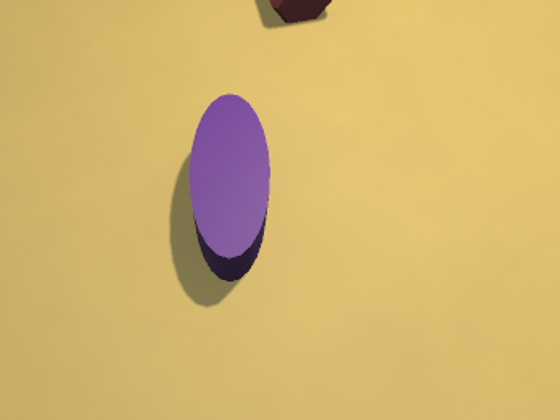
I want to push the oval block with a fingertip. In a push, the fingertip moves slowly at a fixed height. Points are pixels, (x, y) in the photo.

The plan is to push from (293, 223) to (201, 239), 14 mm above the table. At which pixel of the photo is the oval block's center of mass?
(230, 186)

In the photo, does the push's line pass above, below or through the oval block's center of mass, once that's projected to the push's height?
Below it

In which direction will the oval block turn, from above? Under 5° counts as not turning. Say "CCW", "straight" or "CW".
CW
